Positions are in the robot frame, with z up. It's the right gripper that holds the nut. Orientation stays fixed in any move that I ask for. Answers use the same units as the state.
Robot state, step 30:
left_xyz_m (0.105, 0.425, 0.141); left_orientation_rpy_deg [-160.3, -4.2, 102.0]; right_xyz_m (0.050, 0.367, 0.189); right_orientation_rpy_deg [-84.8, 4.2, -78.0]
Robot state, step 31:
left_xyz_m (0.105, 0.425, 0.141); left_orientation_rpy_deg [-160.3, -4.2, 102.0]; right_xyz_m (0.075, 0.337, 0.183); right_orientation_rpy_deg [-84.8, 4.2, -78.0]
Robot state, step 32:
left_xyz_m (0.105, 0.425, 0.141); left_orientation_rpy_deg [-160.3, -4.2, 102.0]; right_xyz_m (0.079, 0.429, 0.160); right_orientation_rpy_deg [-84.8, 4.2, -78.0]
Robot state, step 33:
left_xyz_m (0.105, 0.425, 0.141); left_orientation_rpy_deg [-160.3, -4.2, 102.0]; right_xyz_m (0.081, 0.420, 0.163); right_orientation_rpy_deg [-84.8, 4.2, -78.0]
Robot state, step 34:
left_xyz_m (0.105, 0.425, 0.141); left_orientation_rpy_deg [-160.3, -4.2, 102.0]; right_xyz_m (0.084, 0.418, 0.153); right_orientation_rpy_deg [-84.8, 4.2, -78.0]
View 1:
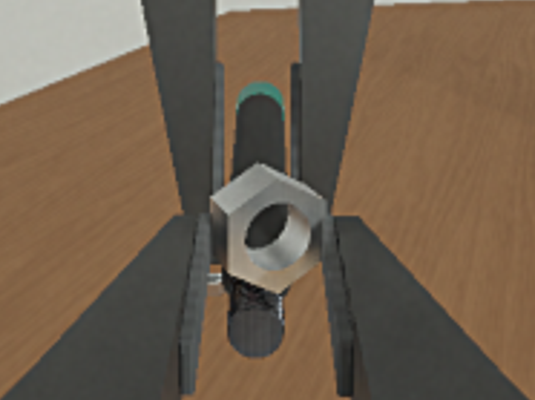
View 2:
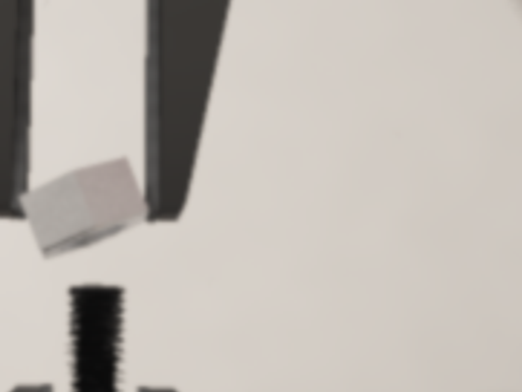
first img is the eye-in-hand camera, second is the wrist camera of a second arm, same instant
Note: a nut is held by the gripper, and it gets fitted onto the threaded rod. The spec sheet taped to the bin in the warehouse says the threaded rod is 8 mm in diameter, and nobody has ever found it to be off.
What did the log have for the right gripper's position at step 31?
(0.075, 0.337, 0.183)

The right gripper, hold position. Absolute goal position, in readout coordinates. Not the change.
(0.084, 0.418, 0.153)

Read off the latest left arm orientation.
[-160.3, -4.2, 102.0]
